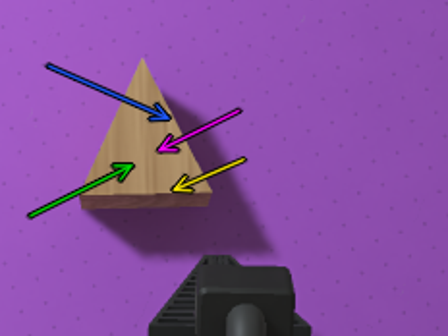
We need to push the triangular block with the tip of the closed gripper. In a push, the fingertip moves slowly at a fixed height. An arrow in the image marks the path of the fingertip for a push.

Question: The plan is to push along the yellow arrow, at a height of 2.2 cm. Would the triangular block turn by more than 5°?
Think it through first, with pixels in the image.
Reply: The push goes from (243, 159) to (174, 189).
In the image, it goes mostly left.
The center of mass is at (143, 156).
The push's line passes below the center of mass.
Pushing left, below the center of mass, turns it clockwise.
Answer: Yes.
